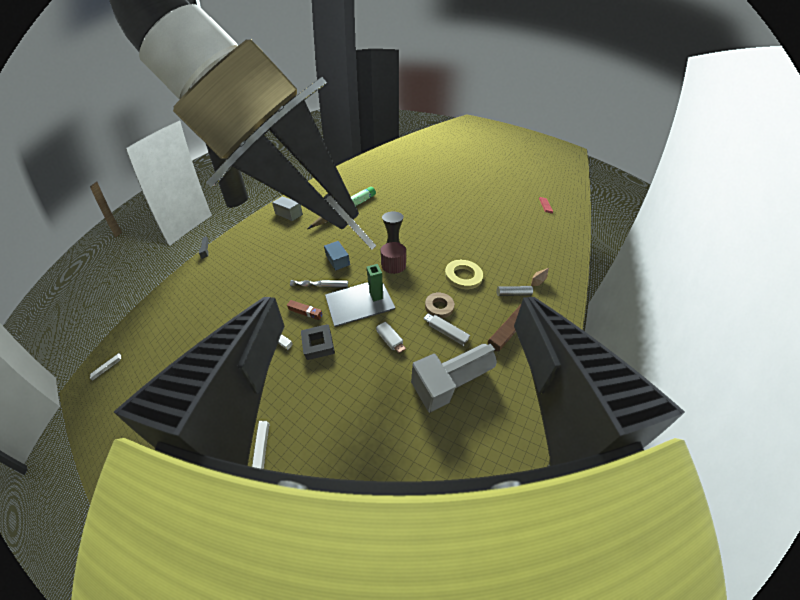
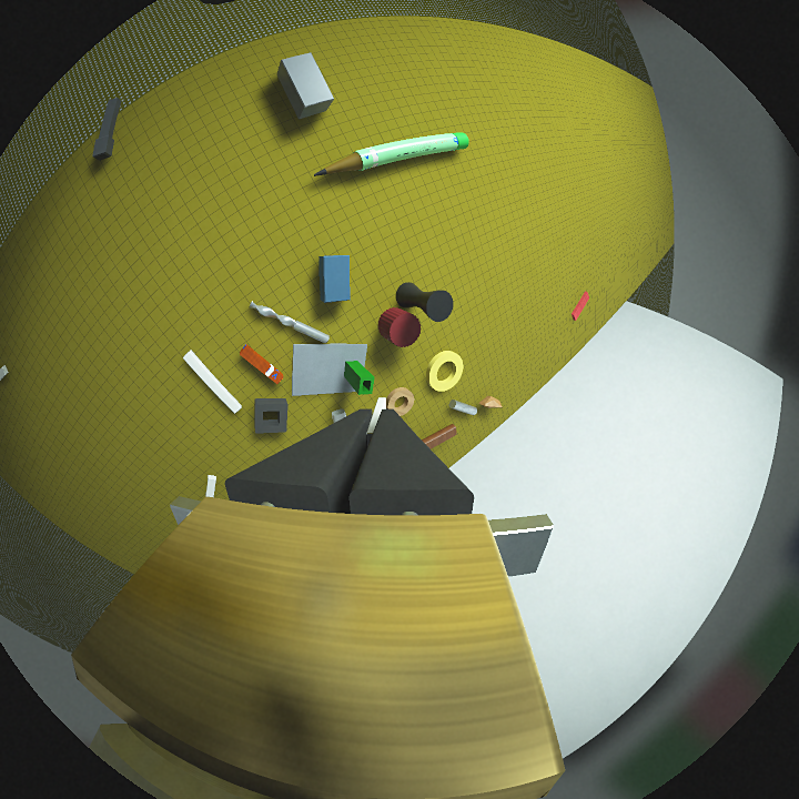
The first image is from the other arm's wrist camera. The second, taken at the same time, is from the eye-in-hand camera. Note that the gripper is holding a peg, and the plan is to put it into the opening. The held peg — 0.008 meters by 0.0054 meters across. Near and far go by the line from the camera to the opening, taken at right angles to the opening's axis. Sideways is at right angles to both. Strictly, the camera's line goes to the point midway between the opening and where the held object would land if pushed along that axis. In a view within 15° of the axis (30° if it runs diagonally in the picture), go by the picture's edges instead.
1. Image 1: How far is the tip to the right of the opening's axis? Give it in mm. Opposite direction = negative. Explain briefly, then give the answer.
Tip at x=372, y=246, opening at x=374, y=269
Gap along the axis ≈ 27.5 mm
Pushed straight in, it lands at x=374, y=269
Its miss has a component of 0.3 px right
Scale that way ≈ 1.06 px/mm
Offset = 0.3 / 1.06 = 0.3 mm
=> +0.3

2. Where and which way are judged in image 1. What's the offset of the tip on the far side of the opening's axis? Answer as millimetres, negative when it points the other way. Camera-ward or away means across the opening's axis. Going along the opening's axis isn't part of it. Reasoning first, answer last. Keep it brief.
Image 1: tip at x=372, y=246, opening at x=374, y=269
Image 2: tip at x=382, y=403, opening at x=366, y=386
Let g be the gap along the axis, d the offset away from image 1's camera, and s the offset to the right in image 1
s ≈ 0.3 mm
In image 1 it looks 20.5 mm out along the axis: 0.75 g + 0.66 d = 20.5
In image 2 it looks 15.7 mm out along the axis: 0.56 g - 0.43 d + 0.71 s = 15.7
Solving: g = 27.5 mm, d = -0.2 mm
=> -0.2

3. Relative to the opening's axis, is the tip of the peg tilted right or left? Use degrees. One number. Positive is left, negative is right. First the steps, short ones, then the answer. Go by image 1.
Tip at x=372, y=246
50 mm back along its center line: x=336, y=206
If it were straight, that would be at x=369, y=195
The difference has a component of 34.0 px left
At about 1.27 px/mm, that's 34.0 / 1.27 = 26.8 mm
Its rear end leans asin(26.8 / 50) = 32° that way, so its tip points right
=> -32
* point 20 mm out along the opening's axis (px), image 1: x=372, y=253
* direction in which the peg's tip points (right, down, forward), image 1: [0.53, 0.54, 0.66]
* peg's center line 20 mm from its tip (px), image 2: x=379, y=412
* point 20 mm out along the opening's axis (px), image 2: x=377, y=398
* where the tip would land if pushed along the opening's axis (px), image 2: x=366, y=386
